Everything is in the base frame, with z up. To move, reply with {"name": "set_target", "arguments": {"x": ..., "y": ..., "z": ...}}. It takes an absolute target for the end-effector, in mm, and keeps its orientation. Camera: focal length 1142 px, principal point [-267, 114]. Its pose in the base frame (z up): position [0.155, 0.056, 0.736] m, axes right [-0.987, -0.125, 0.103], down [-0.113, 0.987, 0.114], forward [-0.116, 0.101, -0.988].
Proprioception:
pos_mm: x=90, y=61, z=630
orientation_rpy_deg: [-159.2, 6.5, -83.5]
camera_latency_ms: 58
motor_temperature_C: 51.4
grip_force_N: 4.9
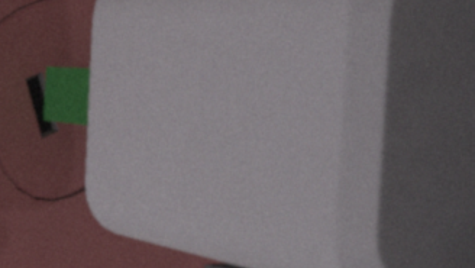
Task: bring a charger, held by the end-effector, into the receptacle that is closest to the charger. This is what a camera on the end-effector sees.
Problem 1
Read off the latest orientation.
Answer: [-159.2, 6.5, -83.5]

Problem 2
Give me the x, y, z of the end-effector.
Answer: x=90, y=61, z=630

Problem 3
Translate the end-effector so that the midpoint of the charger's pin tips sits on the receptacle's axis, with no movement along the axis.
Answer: {"name": "set_target", "arguments": {"x": 90, "y": 60, "z": 630}}
